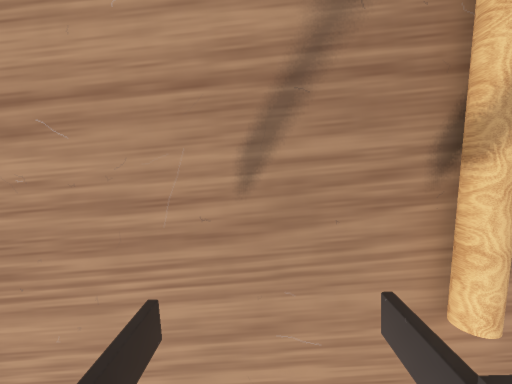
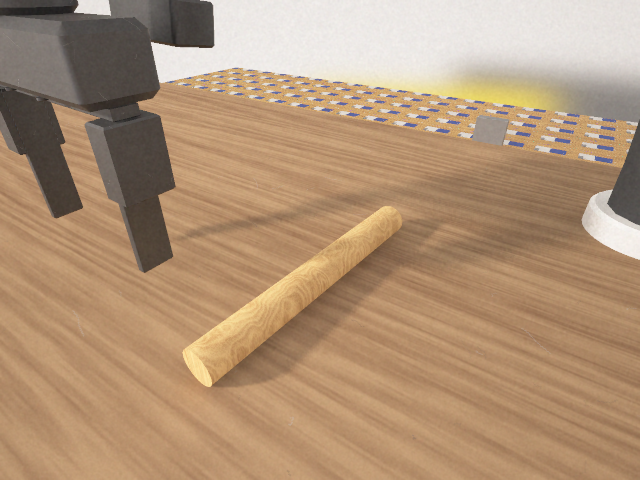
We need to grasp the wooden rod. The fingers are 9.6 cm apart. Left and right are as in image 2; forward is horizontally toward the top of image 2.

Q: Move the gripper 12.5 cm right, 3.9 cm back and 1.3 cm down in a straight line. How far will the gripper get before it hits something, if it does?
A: All the way
